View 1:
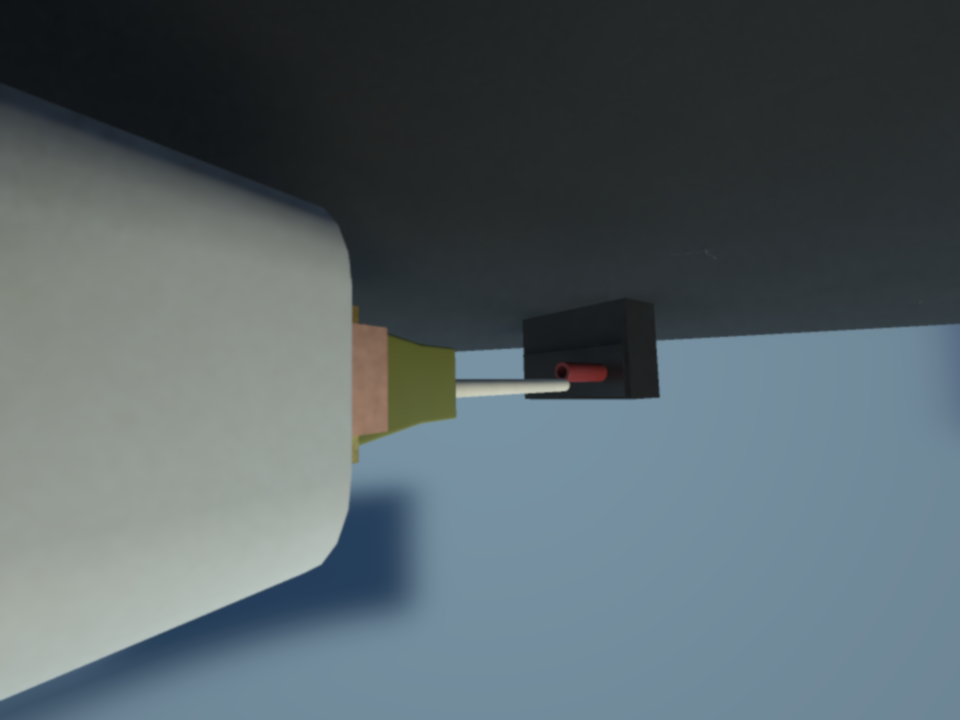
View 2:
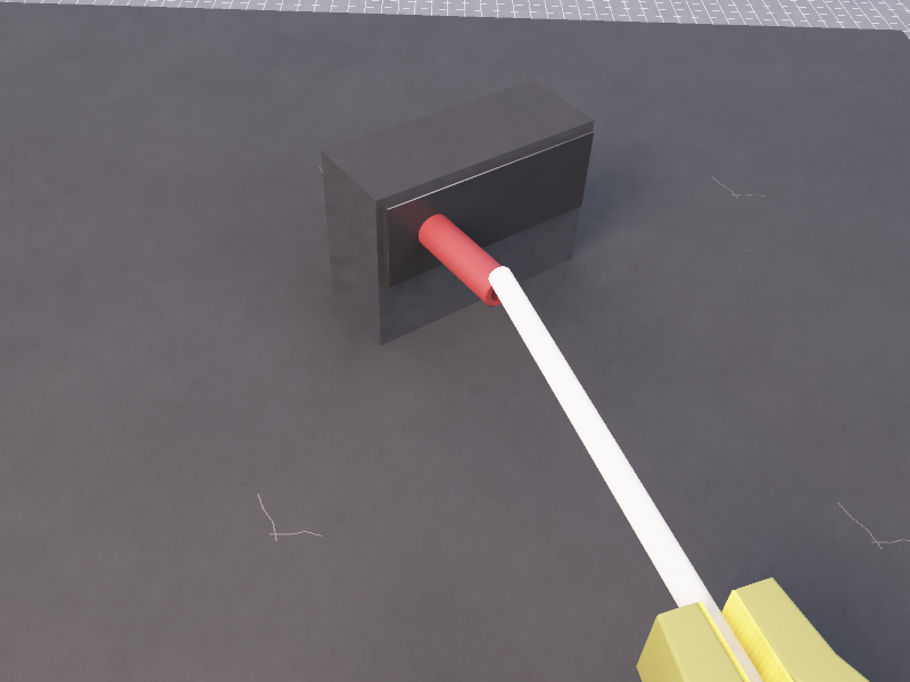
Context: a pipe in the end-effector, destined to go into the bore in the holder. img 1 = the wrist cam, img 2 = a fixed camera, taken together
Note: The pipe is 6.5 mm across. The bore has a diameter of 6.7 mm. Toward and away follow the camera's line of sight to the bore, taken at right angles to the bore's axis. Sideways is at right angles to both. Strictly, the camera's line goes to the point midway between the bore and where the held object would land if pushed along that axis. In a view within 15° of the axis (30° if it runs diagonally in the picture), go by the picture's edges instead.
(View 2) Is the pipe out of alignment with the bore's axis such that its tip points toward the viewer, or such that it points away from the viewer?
Away

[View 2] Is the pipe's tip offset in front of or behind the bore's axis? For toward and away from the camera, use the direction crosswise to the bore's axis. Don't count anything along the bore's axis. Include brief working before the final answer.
View 2: tip at [499, 276], bore at [500, 290]
View 1: tip at [563, 384], bore at [561, 371]
Let g be the gap along the axis, d the offset away from view 2's camera, and s the offset downward in view 2
s ≈ -2.9 mm
In view 2 it looks -2.9 mm out along the axis: 0.82 g + 0.57 d = -2.9
In view 1 it looks 6.9 mm across the axis (down is positive): -0.75 d - 0.66 s = 6.9
Solving: g = 1.1 mm, d = -6.6 mm
So: In front

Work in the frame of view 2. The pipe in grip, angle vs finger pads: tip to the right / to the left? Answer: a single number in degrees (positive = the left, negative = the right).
0
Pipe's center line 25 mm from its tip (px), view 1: [542, 385]
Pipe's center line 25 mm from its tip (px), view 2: [535, 336]
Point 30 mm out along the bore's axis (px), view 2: [570, 354]
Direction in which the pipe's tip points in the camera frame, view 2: [-0.33, -0.66, 0.67]
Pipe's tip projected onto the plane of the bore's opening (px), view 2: [497, 273]
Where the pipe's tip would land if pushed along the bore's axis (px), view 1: [565, 384]

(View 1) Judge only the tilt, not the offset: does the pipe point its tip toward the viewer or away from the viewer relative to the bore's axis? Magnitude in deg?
16° away

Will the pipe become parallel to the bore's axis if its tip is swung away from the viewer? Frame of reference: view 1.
No
